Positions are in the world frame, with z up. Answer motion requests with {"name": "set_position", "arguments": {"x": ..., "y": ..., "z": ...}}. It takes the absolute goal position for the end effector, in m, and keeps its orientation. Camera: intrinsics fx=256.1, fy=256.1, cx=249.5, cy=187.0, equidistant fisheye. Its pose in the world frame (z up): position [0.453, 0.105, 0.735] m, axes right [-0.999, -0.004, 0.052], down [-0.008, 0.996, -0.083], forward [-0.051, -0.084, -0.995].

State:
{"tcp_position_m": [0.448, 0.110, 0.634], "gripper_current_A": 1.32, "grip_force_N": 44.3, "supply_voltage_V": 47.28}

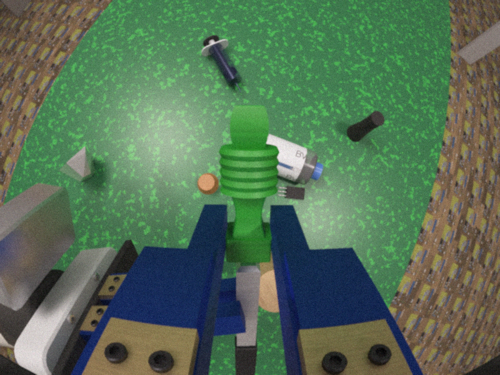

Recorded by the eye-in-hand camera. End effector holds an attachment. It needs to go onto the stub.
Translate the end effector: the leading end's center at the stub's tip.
{"name": "set_position", "arguments": {"x": 0.448, "y": 0.115, "z": 0.632}}
